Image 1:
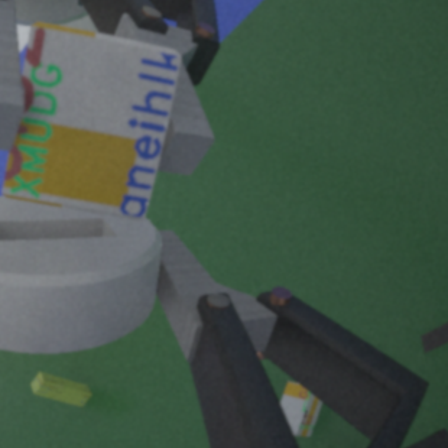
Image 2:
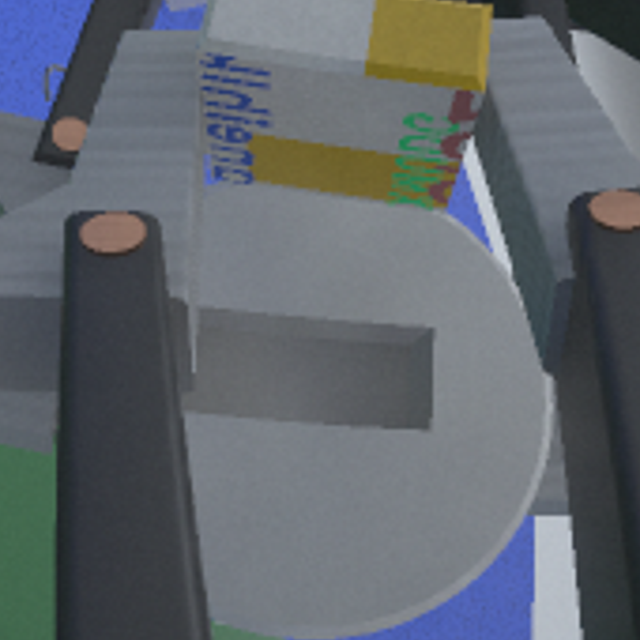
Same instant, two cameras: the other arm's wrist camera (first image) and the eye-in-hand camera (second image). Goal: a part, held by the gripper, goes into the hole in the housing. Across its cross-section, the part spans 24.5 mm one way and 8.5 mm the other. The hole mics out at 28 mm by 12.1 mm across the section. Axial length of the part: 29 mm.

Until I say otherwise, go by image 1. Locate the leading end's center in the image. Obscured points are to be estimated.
(71, 203)

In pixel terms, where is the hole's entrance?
(49, 229)

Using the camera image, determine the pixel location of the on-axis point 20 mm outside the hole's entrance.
(51, 140)

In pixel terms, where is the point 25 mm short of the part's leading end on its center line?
(100, 60)

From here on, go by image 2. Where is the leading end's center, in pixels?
(333, 163)

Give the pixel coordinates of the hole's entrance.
(308, 369)

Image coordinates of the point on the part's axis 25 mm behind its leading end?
(344, 48)

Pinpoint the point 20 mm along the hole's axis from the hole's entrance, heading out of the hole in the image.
(349, 332)

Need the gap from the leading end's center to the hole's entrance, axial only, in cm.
1.2 cm

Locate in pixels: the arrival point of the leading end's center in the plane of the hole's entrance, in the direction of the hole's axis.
(311, 199)

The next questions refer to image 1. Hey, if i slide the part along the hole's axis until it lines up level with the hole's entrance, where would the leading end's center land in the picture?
(69, 266)

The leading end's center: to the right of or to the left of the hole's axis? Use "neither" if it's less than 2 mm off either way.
right

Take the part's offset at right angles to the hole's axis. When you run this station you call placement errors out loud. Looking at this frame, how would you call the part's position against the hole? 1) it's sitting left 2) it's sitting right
2

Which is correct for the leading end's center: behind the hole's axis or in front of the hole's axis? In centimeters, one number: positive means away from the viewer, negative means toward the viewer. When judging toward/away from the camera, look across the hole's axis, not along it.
-2.0

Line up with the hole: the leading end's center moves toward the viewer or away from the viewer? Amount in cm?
away, 2.0 cm

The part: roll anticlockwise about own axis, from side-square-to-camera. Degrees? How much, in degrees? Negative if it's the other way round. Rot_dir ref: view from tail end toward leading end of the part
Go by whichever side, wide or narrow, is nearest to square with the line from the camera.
+8

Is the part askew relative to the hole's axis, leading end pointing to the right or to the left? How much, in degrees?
left, 10°

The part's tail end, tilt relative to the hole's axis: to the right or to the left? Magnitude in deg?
right, 10°

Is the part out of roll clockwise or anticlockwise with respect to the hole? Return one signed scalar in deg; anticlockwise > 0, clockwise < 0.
-6

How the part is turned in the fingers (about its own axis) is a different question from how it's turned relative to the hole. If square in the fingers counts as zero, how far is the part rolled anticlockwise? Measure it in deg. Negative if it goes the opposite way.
-12

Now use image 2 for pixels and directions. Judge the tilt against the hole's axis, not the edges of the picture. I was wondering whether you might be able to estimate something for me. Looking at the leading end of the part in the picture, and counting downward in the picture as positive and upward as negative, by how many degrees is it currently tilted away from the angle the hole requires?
+3°

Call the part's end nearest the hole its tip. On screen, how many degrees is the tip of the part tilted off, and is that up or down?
3°, down
